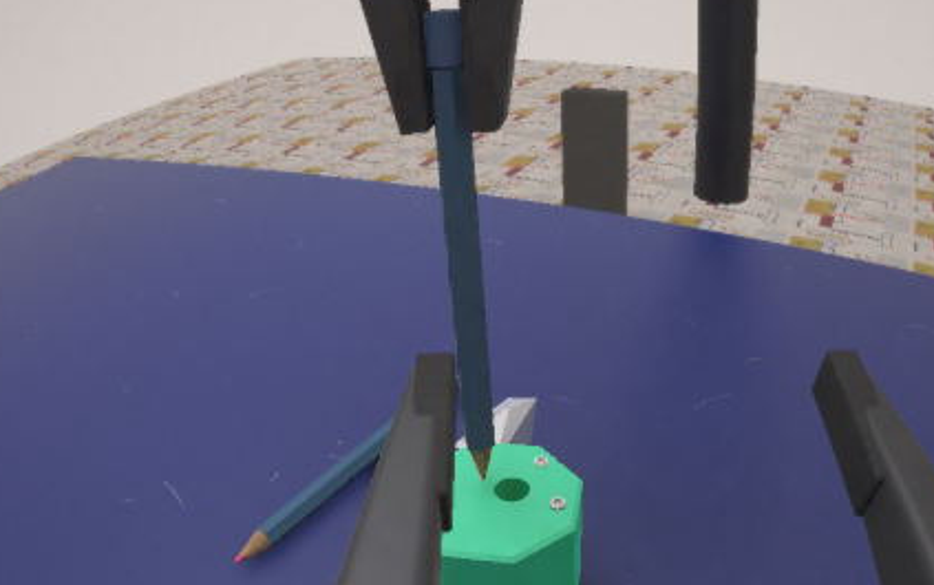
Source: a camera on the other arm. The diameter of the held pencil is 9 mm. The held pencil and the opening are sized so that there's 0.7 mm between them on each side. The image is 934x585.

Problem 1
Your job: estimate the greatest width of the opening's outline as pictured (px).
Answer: 36 px
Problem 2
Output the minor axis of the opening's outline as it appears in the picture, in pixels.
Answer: 24 px
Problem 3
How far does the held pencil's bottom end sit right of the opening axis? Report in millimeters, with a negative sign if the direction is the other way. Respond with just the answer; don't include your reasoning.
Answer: -8.0
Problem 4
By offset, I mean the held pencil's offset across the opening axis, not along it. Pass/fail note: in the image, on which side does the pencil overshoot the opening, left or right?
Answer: Left
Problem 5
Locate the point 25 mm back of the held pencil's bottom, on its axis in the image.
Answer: (477, 409)
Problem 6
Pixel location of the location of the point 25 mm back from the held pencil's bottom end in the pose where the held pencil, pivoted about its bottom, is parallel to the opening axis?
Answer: (477, 410)
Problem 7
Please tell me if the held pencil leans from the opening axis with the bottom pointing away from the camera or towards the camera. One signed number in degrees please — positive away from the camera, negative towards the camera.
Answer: -1
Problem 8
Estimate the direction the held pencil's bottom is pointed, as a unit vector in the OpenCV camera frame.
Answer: [0.06, 0.85, 0.53]
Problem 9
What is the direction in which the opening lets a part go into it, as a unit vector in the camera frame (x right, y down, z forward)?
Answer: [0.05, 0.84, 0.54]
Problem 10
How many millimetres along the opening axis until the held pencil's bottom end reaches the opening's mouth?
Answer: 0.2 mm
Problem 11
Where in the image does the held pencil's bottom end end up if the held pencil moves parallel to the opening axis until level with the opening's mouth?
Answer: (483, 480)
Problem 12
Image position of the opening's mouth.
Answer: (511, 489)
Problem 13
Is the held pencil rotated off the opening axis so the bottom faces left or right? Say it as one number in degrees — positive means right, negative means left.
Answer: 0
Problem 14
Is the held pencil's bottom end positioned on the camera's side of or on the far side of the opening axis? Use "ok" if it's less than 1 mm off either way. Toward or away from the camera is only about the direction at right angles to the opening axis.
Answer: Far side
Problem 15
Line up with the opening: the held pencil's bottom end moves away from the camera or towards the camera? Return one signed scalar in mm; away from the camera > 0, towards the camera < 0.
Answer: -4.9
